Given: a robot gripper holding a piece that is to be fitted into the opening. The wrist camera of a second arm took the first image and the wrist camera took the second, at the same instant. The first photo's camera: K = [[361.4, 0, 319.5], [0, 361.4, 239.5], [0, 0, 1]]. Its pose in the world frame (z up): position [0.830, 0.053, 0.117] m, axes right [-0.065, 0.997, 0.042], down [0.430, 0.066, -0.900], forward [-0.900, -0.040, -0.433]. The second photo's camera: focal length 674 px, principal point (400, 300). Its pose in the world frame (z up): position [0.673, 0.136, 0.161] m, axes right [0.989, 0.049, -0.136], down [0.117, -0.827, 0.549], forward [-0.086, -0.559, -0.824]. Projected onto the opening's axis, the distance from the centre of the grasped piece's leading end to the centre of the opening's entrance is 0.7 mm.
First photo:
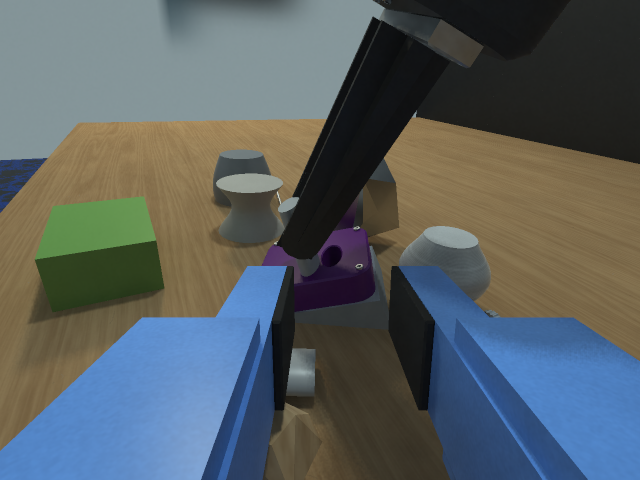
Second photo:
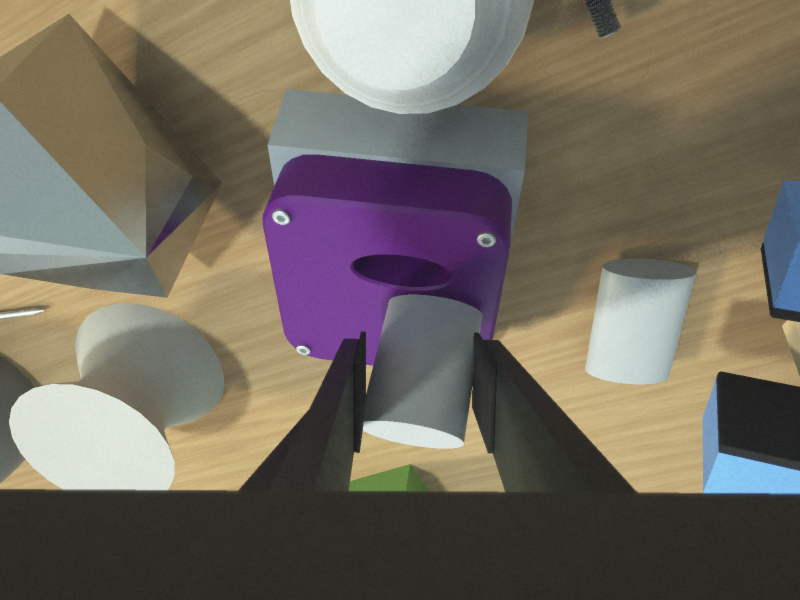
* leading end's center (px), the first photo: (310, 265)
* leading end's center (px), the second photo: (435, 309)
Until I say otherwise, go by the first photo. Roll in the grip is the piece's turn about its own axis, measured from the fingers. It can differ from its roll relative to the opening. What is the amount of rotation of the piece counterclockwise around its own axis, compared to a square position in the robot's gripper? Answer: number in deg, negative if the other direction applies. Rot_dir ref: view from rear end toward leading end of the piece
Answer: 1
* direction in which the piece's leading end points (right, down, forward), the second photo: [0.19, -0.79, 0.59]
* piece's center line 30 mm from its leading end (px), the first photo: (291, 212)
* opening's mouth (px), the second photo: (401, 272)
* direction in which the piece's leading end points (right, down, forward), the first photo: [0.29, 0.89, 0.36]
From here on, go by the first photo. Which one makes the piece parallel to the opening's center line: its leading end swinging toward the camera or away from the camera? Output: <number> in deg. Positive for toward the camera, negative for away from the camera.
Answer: -3
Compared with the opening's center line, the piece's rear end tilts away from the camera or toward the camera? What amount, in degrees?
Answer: away, 3°
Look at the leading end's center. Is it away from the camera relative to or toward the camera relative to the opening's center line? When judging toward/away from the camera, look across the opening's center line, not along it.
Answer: toward
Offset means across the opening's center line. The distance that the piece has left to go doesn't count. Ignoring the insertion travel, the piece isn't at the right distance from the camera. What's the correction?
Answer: Move it farther from the camera.
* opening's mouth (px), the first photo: (331, 255)
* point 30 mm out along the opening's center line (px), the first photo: (318, 203)
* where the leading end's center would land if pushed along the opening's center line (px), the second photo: (435, 306)
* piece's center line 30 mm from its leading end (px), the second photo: (414, 417)
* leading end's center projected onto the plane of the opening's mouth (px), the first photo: (310, 266)
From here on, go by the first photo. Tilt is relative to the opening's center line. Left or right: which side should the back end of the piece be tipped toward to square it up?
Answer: Right
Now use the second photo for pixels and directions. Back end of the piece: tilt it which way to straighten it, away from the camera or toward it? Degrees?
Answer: Toward the camera, 4°
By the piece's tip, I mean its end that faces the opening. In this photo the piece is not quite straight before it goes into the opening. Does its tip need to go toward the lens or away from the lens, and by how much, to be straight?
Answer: Away from the lens, 4°
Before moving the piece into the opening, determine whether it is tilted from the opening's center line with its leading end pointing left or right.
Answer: right
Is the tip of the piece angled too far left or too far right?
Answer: Too far right
